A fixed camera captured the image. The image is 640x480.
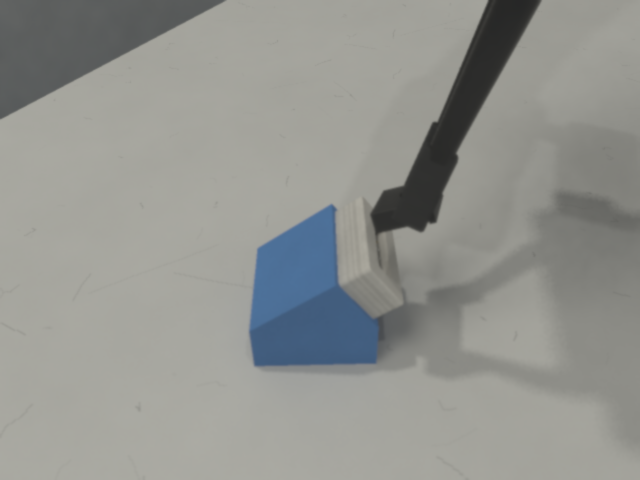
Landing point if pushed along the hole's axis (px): (360, 221)
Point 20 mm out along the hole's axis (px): (436, 218)
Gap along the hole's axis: 7 mm
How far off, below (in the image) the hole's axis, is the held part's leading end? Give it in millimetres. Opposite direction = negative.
-11
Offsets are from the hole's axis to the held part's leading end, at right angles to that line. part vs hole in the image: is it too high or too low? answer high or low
high
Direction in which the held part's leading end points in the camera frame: [-0.91, 0.20, 0.35]
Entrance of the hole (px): (382, 247)
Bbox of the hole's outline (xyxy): [373, 217, 392, 280]
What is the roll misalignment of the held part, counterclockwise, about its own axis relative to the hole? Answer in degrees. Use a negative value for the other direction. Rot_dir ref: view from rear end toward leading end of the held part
-23
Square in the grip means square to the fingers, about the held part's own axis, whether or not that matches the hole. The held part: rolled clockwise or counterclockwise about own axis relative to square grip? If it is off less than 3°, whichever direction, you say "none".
none
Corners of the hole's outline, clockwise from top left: (373, 217), (385, 230), (392, 280), (379, 266)
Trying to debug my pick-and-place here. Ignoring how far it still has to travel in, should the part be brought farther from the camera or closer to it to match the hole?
Farther
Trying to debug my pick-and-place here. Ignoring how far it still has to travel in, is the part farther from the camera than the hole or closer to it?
Closer
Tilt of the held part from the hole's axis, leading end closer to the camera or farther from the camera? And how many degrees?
2° closer
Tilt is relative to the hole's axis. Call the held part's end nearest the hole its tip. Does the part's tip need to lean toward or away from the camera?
It needs to lean away from the camera.
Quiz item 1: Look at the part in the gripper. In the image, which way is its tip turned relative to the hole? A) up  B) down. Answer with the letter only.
A
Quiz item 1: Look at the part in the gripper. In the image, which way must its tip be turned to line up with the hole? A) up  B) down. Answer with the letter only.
B
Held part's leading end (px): (379, 211)
